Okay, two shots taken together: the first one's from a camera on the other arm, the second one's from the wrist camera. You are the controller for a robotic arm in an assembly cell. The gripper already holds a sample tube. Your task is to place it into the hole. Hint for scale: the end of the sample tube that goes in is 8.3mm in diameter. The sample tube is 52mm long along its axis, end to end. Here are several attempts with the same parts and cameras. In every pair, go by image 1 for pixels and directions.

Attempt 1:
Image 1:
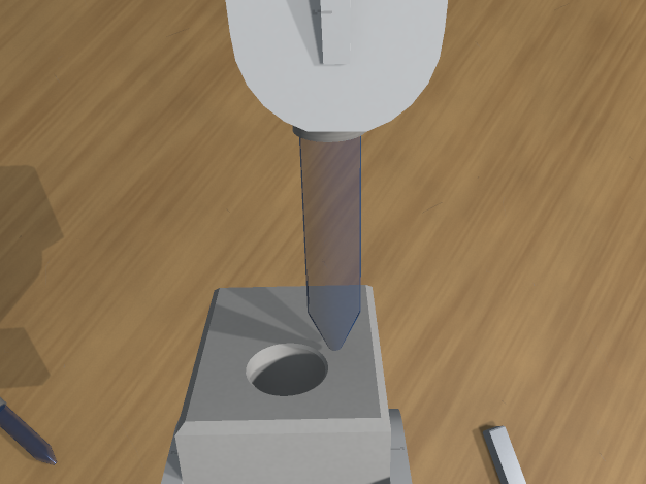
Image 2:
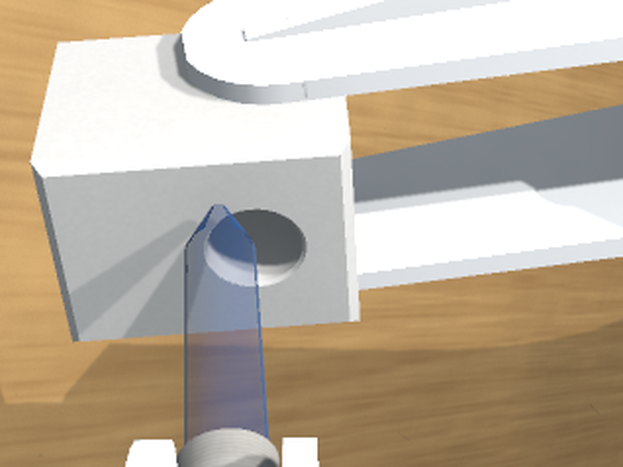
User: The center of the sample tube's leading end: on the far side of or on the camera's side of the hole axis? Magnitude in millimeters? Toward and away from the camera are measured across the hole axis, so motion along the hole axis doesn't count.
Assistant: Far side, 3.5 mm
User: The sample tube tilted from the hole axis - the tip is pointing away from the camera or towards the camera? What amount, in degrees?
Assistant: Away, 2°
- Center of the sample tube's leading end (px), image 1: (334, 346)
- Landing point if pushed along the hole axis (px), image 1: (335, 352)

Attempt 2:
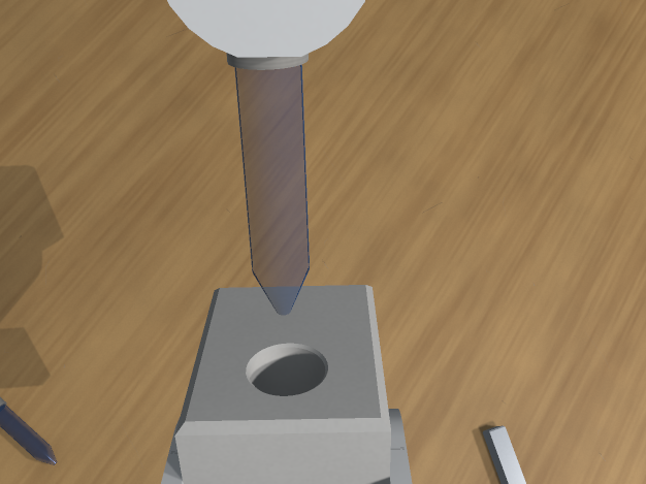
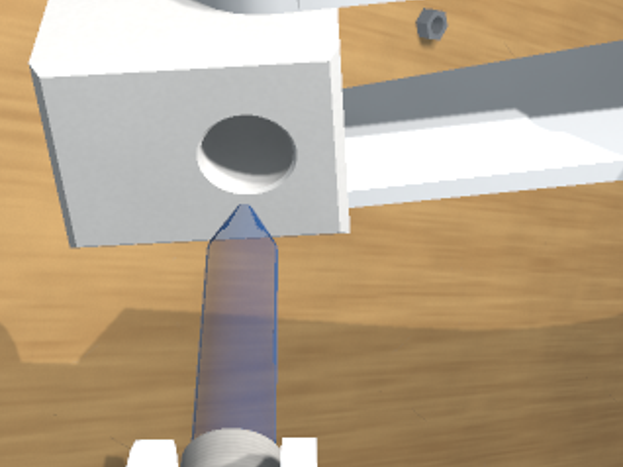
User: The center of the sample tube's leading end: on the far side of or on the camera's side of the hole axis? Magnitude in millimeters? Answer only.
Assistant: 0.0 mm
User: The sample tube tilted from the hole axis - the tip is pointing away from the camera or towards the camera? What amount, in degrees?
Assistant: 0°
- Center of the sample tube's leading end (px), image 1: (283, 311)
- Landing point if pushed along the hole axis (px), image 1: (287, 368)
